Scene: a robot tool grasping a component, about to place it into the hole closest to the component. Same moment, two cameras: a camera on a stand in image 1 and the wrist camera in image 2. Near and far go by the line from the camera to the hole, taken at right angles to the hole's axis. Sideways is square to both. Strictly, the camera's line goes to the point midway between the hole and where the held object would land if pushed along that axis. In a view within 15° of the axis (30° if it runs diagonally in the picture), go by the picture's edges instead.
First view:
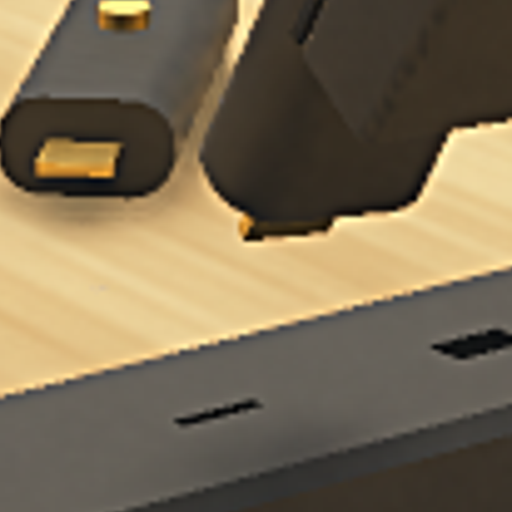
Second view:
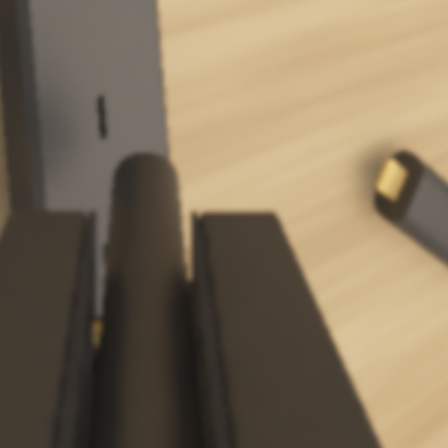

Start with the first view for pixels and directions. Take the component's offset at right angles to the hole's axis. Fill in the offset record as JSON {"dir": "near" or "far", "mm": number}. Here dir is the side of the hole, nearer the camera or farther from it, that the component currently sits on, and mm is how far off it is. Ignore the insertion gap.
{"dir": "far", "mm": 2.6}
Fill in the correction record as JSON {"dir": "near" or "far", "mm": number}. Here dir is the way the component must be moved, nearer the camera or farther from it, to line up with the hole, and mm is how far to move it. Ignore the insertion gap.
{"dir": "near", "mm": 2.6}
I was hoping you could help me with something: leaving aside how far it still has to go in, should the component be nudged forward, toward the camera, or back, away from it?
forward
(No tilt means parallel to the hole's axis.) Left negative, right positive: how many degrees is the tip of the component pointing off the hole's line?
-17°
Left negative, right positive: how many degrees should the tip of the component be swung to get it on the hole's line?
17°
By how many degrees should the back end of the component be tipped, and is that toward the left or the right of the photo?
17°, toward the left.
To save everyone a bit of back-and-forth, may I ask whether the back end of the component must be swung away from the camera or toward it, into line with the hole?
Away
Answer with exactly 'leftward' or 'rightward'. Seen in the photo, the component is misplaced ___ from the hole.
rightward
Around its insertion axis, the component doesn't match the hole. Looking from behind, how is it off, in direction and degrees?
Clockwise by 10°
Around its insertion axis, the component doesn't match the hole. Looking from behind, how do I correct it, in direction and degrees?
Counter-clockwise by 10°
